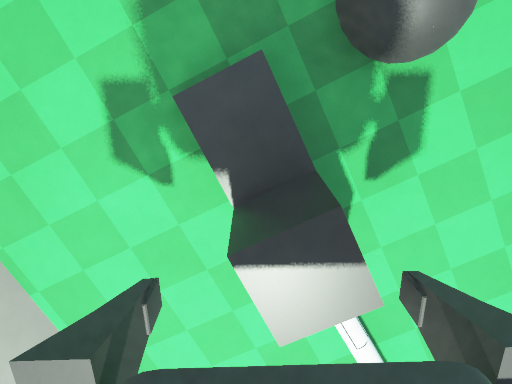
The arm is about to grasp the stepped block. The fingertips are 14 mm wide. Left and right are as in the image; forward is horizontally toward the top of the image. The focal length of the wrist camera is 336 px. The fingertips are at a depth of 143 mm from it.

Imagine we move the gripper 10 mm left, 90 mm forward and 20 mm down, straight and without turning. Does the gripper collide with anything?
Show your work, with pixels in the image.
Path of the gripper's tip: (280, 288) to (256, 64)
Height above the table: 71 mm to 51 mm
Nothing is in the way.
Answer: No.

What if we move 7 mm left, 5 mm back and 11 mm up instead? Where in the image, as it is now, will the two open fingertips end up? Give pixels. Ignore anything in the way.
(138, 318) and (394, 311)

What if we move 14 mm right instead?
(193, 291) and (432, 284)

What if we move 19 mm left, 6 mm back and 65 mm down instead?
(157, 236) and (324, 231)

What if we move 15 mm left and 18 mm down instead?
(140, 268) and (353, 262)
